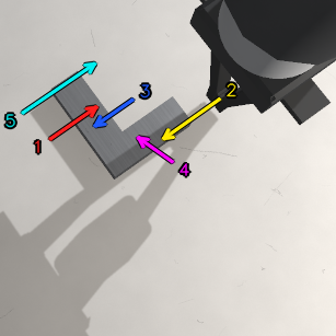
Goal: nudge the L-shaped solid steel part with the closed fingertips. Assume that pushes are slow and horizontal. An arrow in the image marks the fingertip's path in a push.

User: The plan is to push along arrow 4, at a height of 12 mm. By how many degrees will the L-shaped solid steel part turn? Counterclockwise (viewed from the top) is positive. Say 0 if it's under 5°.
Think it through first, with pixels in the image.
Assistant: The push goes from (172, 161) to (138, 137).
In the image, it goes mostly left.
The center of mass is at (117, 126).
The push's line passes through the center of mass.
Pushing left, through the center of mass, slides it with almost no turn.
Answer: 0
